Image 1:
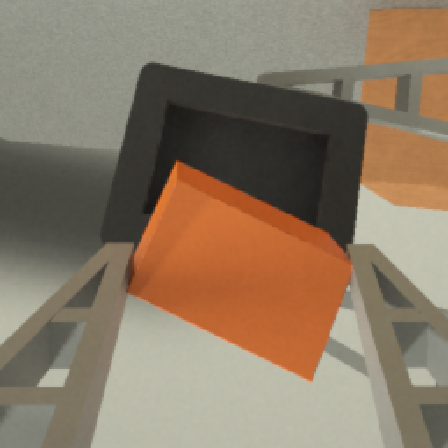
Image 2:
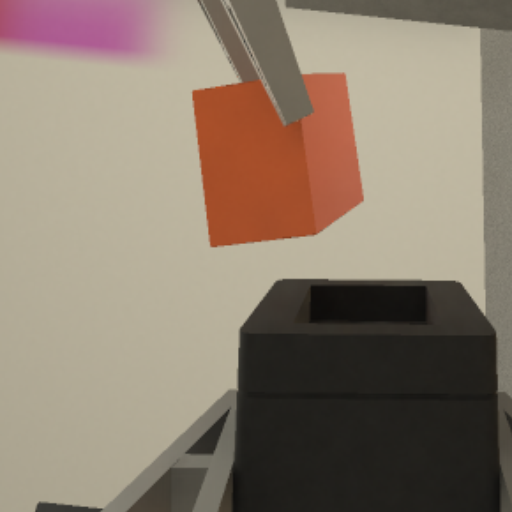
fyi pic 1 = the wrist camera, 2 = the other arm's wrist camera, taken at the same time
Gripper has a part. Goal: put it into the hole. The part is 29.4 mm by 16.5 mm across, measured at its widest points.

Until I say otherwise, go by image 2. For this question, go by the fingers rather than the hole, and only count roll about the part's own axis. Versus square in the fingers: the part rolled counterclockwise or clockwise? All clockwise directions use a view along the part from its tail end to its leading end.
Clockwise
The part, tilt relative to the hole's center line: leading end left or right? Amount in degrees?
9.4 degrees right
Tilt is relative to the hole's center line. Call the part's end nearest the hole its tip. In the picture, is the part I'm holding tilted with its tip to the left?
No
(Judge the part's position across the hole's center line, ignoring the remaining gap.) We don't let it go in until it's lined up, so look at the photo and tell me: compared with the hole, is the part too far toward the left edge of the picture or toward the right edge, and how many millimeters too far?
Toward the left edge, 12 mm
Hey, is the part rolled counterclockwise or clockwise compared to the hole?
Clockwise
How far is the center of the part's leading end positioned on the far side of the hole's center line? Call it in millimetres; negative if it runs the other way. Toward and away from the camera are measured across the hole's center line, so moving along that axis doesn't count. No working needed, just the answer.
0
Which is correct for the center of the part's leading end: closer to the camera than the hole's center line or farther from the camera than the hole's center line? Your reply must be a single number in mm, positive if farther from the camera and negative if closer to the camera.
0
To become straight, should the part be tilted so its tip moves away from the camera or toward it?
It should be tilted so its tip moves toward the camera.
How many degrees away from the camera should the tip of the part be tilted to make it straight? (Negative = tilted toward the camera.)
-4.0°
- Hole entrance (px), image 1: (239, 172)
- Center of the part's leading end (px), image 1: (232, 243)
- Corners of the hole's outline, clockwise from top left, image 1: (167, 100), (332, 133), (316, 249), (141, 213)
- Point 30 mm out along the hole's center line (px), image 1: (245, 162)
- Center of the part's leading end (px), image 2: (294, 222)
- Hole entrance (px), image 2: (368, 302)
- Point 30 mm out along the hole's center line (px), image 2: (369, 112)
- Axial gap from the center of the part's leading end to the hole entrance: 12 mm
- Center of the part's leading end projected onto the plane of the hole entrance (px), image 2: (292, 302)
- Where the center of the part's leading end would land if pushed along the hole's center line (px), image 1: (230, 241)
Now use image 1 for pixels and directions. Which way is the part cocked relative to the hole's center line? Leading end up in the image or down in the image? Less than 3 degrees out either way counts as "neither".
Up
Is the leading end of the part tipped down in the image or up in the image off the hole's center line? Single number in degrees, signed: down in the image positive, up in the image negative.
-9.8
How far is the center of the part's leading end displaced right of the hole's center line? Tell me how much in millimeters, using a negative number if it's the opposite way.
-2
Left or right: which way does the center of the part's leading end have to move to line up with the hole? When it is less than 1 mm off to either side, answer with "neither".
Right
